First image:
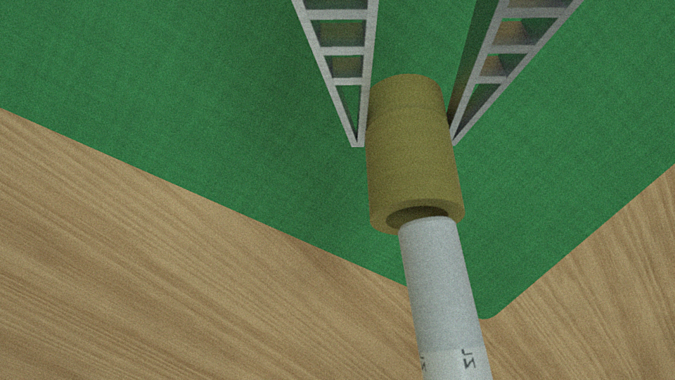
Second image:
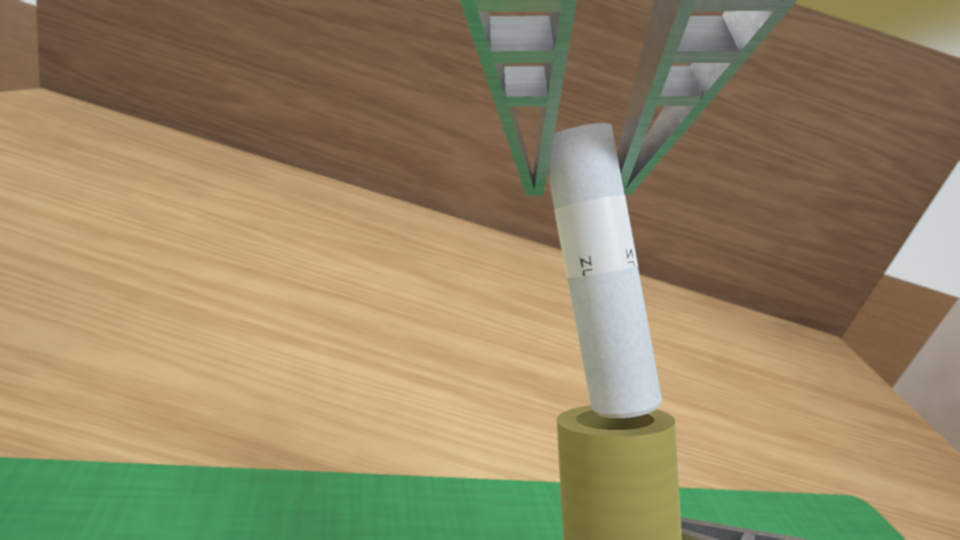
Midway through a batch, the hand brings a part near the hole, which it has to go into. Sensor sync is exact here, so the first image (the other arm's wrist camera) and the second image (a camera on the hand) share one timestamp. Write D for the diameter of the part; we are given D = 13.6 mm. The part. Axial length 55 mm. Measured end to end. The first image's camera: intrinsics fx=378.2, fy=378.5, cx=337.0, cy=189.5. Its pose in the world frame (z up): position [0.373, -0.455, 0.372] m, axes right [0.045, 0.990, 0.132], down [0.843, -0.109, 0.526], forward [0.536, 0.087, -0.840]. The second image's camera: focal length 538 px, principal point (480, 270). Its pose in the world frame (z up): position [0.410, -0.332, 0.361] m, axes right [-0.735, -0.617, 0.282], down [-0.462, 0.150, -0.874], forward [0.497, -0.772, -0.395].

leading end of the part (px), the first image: (425, 224)
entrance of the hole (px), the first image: (416, 219)
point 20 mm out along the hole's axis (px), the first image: (427, 301)
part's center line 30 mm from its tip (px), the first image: (453, 362)
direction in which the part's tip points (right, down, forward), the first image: [-0.11, -0.92, 0.37]
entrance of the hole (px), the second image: (614, 418)
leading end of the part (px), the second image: (626, 407)
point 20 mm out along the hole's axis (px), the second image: (609, 319)
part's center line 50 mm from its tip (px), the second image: (580, 157)
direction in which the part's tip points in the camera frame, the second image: [0.18, 0.98, 0.01]
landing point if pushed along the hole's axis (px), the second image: (627, 422)
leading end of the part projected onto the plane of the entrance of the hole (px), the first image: (424, 213)
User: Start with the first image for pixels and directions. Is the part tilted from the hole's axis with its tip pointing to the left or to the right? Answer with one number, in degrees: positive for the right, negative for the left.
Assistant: -4
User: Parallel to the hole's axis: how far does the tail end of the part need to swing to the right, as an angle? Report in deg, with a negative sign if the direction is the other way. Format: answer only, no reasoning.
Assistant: -4
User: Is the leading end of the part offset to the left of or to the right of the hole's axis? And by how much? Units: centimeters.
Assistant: right, 0.19 cm
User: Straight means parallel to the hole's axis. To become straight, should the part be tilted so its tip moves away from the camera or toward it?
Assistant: It should be tilted so its tip moves away from the camera.
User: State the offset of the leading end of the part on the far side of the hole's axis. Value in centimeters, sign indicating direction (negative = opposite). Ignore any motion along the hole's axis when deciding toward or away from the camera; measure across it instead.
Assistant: -0.29
